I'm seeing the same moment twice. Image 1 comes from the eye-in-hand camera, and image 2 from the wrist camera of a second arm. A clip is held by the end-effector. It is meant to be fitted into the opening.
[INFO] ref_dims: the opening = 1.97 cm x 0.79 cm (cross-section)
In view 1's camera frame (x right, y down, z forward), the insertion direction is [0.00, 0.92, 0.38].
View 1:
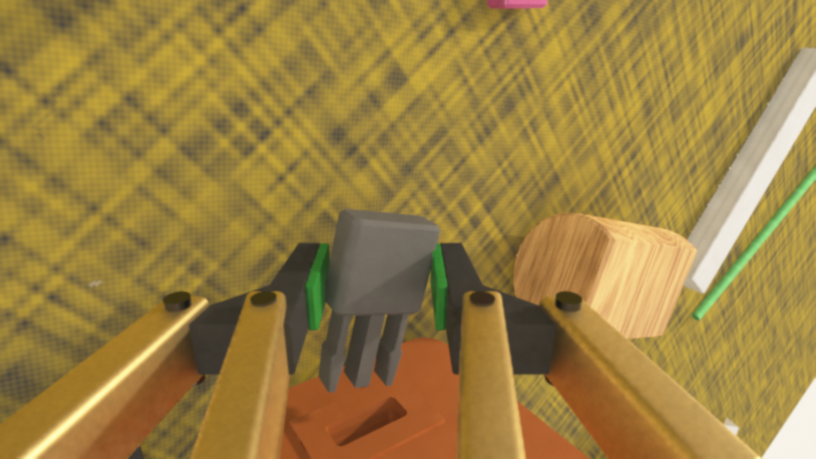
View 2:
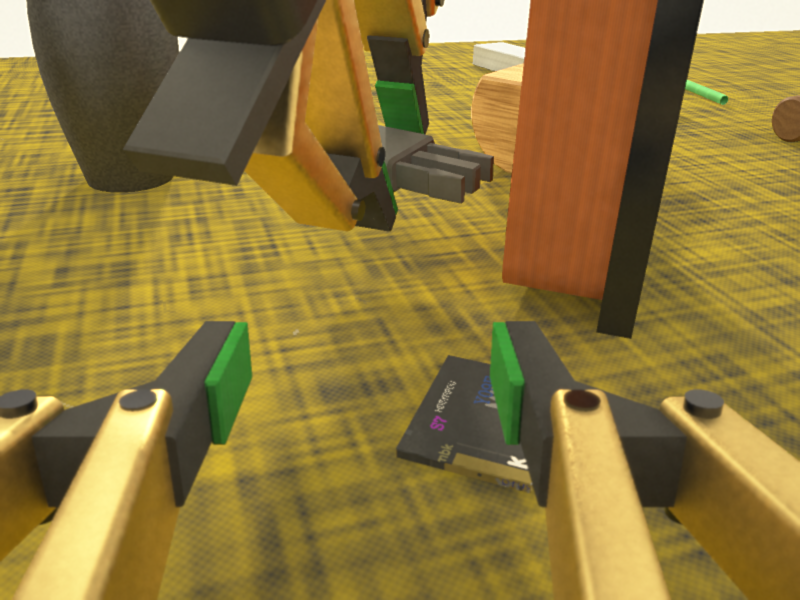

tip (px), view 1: (355, 380)
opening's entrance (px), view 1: (367, 420)
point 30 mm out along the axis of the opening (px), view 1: (363, 315)
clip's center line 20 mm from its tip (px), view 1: (372, 304)
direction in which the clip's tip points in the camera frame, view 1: [-0.22, 0.95, 0.23]
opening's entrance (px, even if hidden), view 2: (522, 173)
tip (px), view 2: (477, 179)
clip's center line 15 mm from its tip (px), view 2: (427, 167)
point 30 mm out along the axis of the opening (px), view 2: (408, 158)
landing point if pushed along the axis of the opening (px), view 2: (520, 185)
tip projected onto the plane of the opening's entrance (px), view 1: (357, 416)
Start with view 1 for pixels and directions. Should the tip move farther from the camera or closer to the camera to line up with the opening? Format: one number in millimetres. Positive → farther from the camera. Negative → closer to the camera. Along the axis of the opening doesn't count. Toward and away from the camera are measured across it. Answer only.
-1.6
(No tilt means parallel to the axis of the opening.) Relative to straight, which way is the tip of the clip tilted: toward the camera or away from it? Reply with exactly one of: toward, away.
toward
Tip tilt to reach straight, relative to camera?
8° away from the camera.
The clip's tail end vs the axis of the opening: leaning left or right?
right
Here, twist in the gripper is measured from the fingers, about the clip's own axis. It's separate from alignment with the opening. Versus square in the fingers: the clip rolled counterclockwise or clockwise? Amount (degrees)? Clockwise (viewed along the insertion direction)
29 degrees counterclockwise
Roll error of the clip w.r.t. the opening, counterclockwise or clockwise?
clockwise
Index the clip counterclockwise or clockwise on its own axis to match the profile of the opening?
counterclockwise
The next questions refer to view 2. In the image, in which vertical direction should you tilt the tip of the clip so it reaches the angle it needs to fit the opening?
Up
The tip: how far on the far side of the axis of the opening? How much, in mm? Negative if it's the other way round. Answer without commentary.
-0.5
